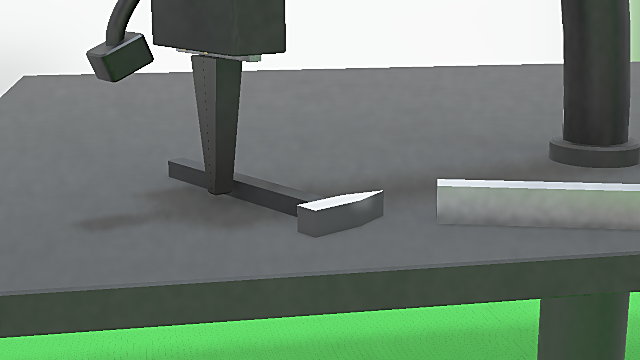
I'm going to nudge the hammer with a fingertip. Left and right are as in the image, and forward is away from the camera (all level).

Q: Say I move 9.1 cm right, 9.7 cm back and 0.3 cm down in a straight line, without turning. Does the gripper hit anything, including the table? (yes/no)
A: yes
